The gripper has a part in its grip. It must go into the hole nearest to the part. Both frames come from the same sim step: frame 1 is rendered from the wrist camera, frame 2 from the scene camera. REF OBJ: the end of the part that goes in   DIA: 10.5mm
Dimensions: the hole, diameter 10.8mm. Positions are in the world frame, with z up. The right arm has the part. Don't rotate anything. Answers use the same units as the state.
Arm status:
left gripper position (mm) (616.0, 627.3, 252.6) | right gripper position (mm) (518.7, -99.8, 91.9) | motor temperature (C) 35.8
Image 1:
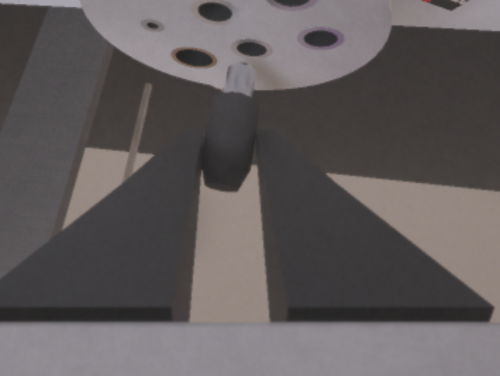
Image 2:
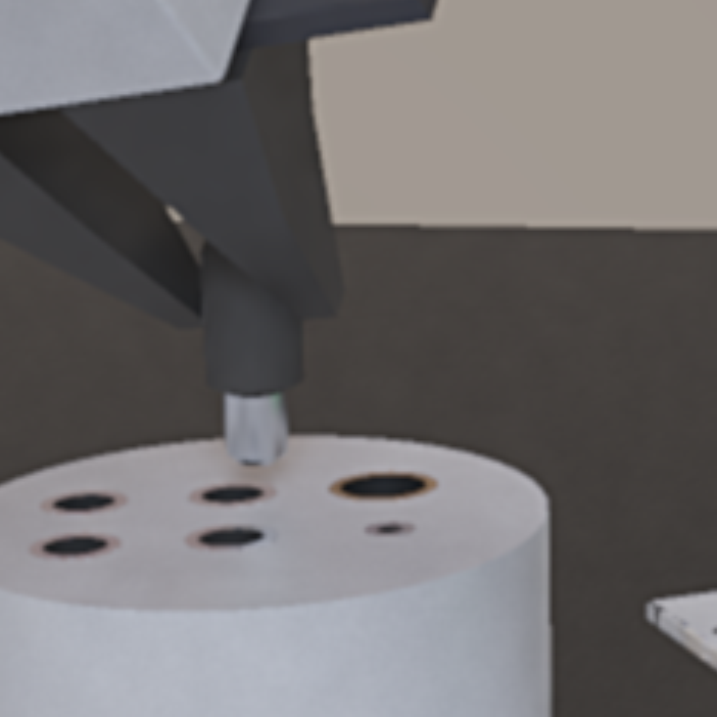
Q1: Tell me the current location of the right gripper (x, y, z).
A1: (518.7, -99.8, 91.9)
